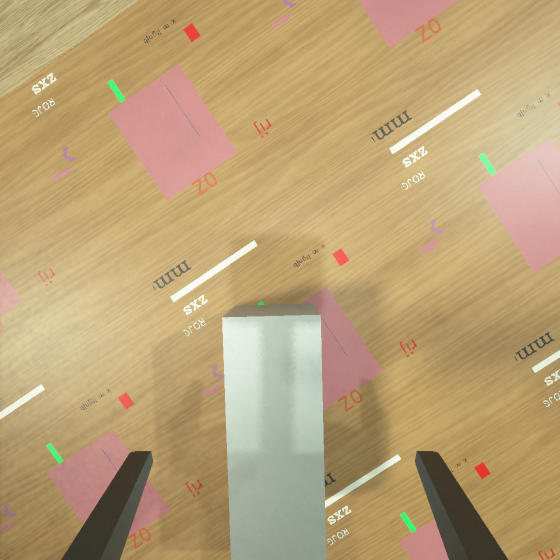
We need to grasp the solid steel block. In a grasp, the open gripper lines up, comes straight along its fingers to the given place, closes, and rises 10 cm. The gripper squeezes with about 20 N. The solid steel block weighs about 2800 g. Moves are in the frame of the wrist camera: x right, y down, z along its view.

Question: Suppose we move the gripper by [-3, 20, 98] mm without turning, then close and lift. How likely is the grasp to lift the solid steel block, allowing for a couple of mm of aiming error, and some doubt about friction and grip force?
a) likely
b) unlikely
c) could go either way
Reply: c

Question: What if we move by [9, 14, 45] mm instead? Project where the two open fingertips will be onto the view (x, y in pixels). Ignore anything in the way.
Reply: [204, 438] and [399, 438]

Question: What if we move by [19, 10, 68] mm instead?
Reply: [231, 414] and [404, 414]
